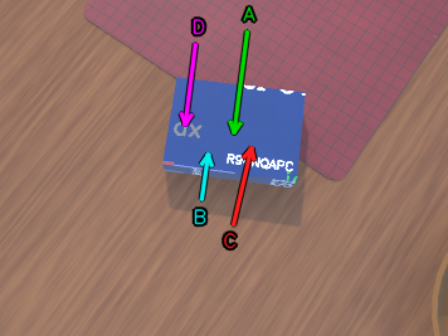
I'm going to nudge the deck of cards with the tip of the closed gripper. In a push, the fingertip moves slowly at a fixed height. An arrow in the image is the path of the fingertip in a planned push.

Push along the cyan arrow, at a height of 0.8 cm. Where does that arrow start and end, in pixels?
From (201, 199) to (208, 154)

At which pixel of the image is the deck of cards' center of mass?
(234, 132)

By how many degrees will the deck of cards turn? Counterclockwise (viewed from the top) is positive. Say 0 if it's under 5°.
-10
